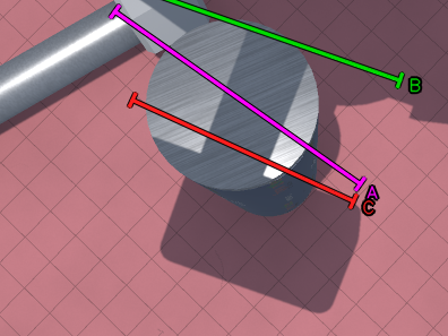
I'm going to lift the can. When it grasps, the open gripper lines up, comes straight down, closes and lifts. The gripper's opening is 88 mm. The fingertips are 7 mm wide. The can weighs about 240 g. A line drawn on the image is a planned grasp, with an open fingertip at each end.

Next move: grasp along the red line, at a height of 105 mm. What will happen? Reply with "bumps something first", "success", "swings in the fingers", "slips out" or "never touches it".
success
